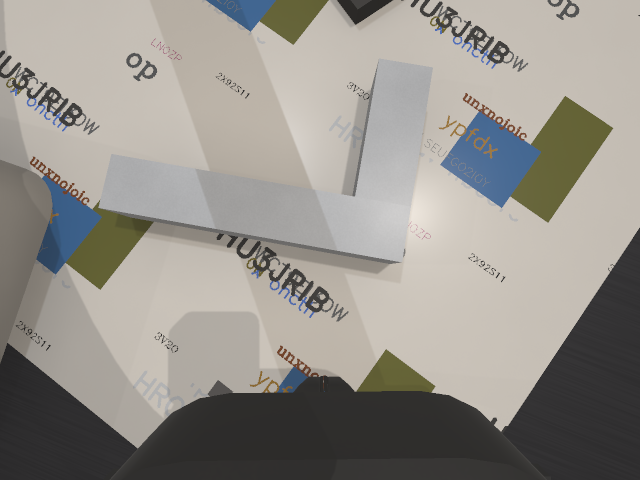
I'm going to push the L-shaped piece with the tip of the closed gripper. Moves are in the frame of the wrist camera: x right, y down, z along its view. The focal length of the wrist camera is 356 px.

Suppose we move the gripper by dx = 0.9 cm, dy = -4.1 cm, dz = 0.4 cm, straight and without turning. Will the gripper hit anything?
No

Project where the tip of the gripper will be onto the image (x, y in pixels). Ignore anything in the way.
[343, 287]

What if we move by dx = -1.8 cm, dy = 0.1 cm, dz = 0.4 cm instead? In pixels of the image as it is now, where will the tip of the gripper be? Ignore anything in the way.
[283, 379]

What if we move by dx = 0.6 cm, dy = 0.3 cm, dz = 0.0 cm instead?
[337, 386]
